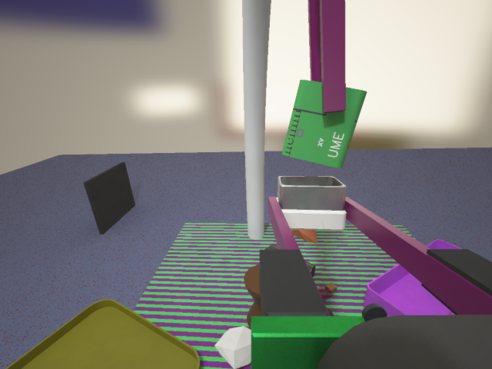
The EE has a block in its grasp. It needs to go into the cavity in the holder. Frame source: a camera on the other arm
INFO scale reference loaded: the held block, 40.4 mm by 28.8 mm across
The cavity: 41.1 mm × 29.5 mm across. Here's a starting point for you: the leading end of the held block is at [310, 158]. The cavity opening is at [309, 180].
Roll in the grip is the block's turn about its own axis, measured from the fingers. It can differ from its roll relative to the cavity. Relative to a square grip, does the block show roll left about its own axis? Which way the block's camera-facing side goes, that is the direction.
yes

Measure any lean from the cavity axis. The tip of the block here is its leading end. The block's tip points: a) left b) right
a

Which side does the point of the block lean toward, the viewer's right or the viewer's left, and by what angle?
The viewer's left, 12°

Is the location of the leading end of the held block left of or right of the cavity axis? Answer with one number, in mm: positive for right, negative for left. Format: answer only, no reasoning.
0

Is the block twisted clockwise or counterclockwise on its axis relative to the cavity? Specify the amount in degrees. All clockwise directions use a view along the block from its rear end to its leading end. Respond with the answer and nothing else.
clockwise, 8 degrees

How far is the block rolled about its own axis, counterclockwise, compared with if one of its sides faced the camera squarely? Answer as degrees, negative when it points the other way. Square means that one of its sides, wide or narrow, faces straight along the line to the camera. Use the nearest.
4

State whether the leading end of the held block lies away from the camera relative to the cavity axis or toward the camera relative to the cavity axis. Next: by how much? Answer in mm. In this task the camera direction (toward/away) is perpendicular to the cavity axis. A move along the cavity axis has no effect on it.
Hard to tell from this view: probably between 7 mm toward and 7 mm away. A closer look or another angle would help.
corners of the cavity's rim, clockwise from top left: [279, 176], [333, 176], [345, 186], [282, 185]
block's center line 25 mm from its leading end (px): [321, 122]
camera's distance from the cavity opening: 17.9 cm
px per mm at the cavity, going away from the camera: 0.3
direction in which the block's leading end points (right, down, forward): [-0.19, 0.93, 0.31]
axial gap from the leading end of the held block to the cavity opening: 16 mm
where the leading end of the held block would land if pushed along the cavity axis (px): [309, 180]
